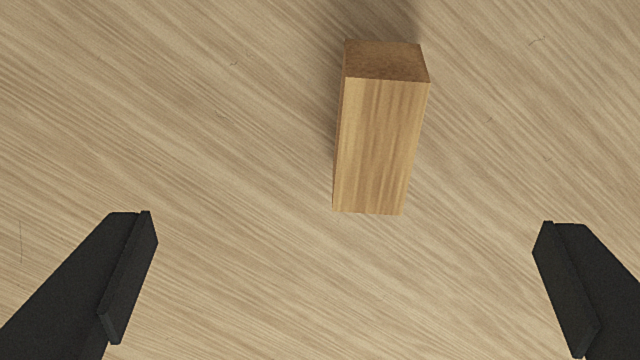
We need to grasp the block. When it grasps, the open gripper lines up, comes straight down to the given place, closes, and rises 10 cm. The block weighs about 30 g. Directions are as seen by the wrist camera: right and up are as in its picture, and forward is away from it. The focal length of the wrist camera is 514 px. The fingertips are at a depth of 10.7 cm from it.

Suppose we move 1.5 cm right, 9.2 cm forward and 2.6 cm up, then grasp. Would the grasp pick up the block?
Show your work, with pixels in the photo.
Open fingertips: (271, 138) and (476, 142)
Their height above the table: 1.8 cm
Way in: clear.
The fingers overlap it by 1.2 cm from their tips.
Width at the pads: 2.7 cm
Once gripped, the pads press on it head-on.
Weight: about 30 g
Center of mass: (374, 130), 0.3 cm horizontally from the middle of where it's gripped
The pads can hold that.
Answer: Yes

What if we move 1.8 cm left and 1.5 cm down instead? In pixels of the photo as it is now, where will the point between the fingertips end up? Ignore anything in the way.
(259, 303)

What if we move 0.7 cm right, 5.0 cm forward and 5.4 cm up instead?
(359, 35)

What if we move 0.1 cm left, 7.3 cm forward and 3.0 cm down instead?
(332, 296)

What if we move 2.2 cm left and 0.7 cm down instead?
(238, 262)
